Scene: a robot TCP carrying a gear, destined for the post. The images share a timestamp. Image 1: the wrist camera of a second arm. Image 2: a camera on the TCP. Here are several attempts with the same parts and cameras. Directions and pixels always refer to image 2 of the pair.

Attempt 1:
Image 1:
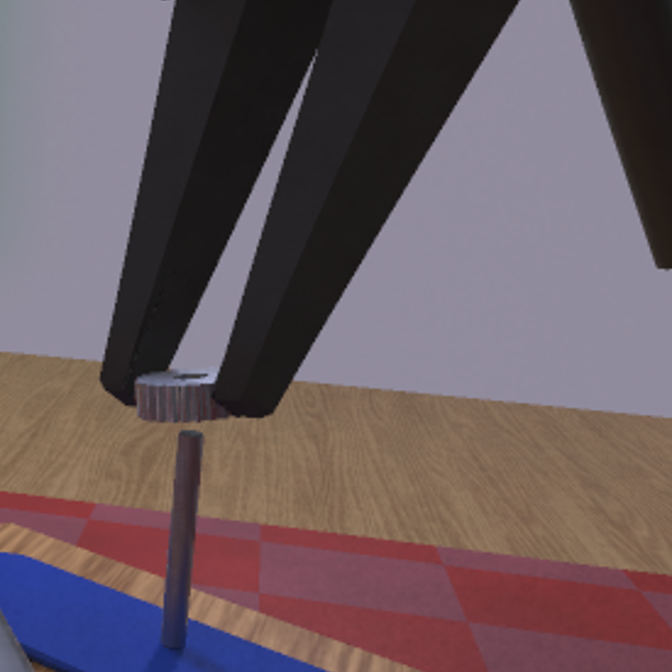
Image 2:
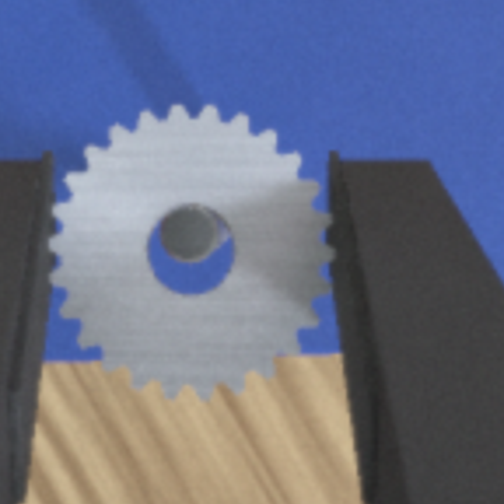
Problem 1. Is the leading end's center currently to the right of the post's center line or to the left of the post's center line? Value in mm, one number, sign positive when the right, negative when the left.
+0.7
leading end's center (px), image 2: [190, 250]

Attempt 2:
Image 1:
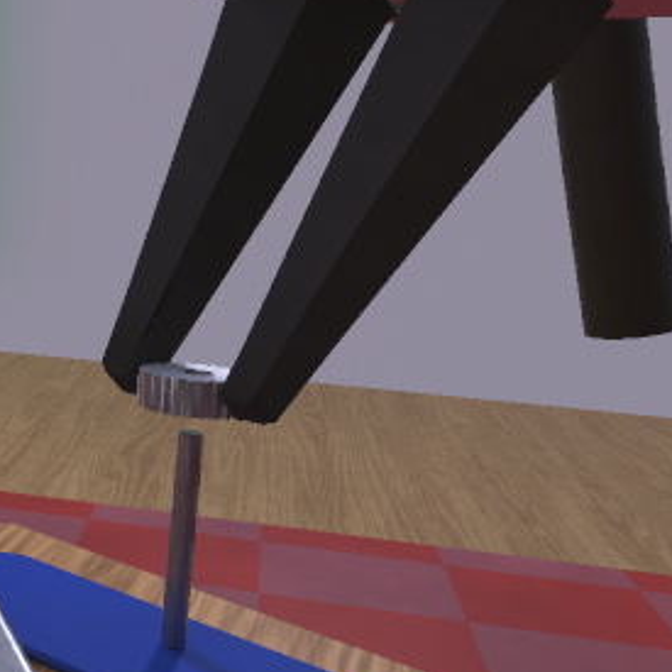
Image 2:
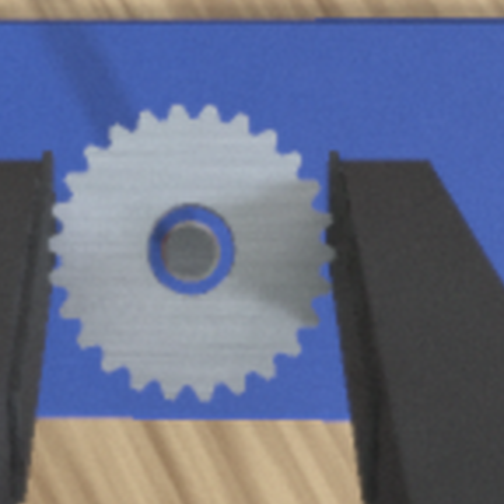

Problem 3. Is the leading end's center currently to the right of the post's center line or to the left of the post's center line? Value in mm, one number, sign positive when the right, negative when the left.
0.0
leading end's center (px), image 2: [190, 250]

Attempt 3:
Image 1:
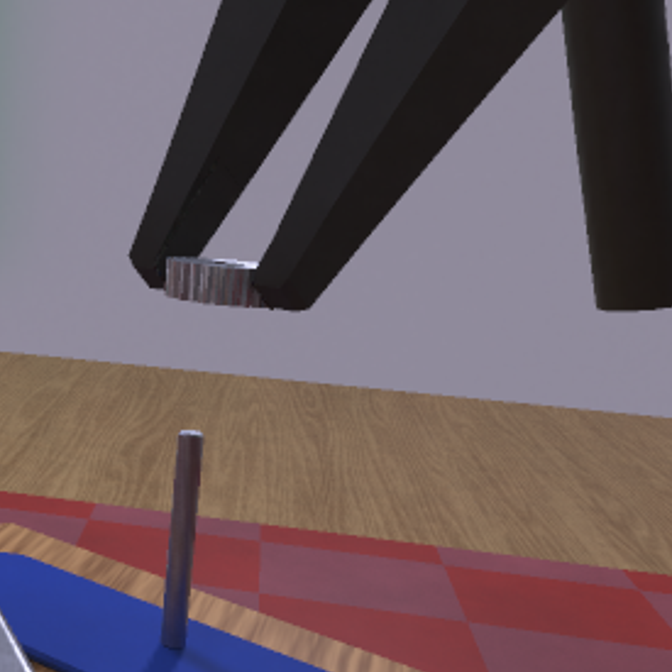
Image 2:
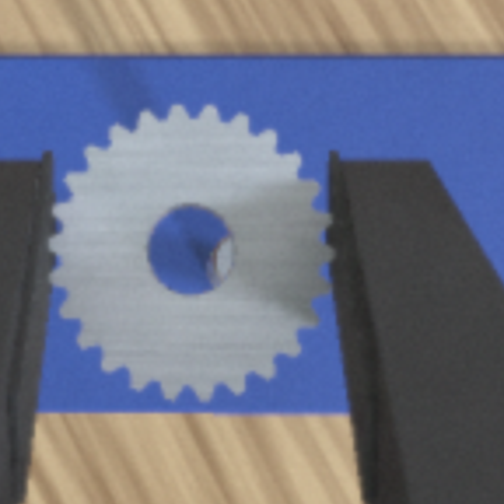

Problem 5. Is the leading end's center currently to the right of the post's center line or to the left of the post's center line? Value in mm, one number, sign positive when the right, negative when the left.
-4.8
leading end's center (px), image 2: [190, 250]

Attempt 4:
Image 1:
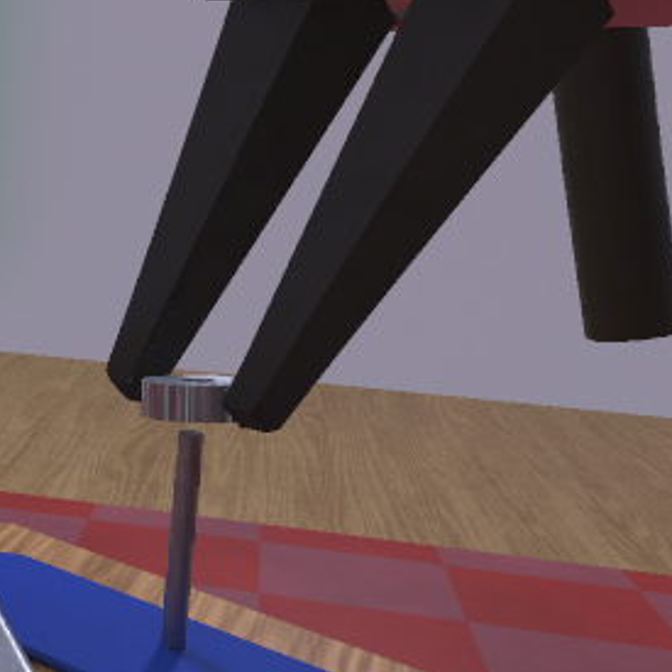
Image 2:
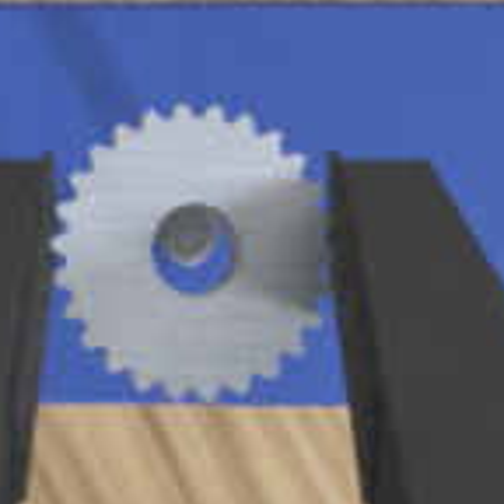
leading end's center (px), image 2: [187, 250]
